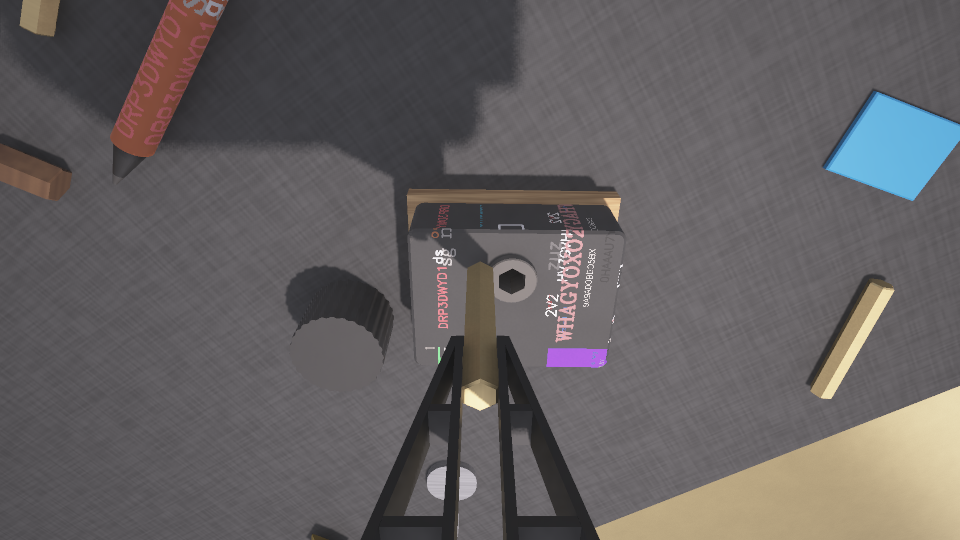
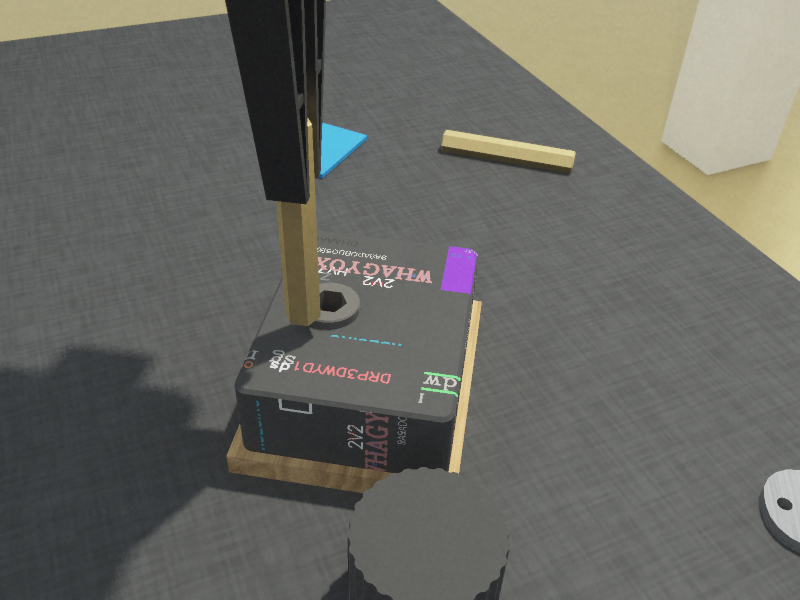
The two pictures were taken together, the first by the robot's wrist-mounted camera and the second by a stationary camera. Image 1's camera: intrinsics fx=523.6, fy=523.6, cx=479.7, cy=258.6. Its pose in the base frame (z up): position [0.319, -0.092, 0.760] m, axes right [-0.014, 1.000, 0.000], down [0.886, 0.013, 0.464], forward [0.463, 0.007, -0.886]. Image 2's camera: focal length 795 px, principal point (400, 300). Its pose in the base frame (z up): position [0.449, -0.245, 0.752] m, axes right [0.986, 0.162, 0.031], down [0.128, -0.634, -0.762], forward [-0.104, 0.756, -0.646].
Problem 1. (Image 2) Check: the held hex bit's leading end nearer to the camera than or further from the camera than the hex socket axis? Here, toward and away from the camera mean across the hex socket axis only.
nearer
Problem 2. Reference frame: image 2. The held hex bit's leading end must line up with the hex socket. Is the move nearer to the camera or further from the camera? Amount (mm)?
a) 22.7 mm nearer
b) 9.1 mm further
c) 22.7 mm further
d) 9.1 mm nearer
b
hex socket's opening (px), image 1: (512, 281)
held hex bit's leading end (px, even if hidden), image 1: (480, 273)
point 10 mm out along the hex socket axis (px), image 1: (513, 297)
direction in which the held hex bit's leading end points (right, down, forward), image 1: [0.00, -0.46, 0.89]
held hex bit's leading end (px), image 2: (303, 316)
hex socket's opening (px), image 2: (329, 301)
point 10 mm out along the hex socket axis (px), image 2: (328, 272)
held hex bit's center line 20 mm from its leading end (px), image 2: (299, 256)
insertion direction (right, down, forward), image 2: [-0.03, 0.76, 0.65]
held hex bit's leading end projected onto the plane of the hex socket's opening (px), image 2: (303, 324)
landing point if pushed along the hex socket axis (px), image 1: (480, 269)
